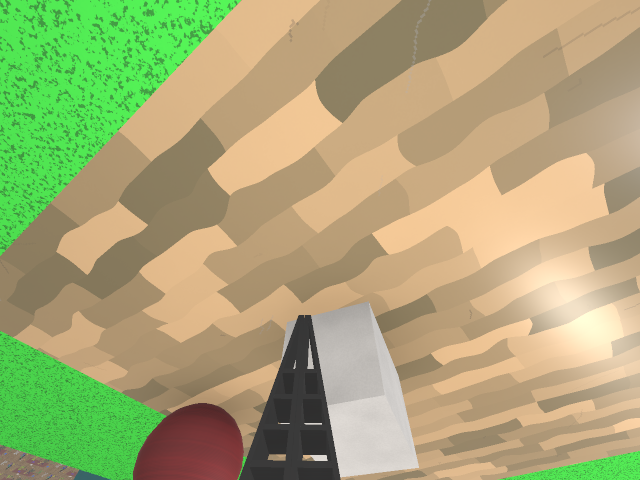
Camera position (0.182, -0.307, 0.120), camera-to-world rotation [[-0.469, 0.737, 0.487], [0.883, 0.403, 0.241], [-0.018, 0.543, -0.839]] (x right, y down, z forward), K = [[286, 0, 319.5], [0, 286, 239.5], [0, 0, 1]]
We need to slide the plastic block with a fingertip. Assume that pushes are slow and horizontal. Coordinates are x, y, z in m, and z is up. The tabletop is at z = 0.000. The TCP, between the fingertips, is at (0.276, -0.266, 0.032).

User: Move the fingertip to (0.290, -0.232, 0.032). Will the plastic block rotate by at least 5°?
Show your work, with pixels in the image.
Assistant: The push goes from (305, 324) to (353, 362).
In the image, it goes mostly right.
The center of mass is at (349, 391). Projected to the push's height, it's at (350, 399).
The push's line passes above the center of mass.
Pushing right, above the center of mass, turns it clockwise.
Answer: Yes.
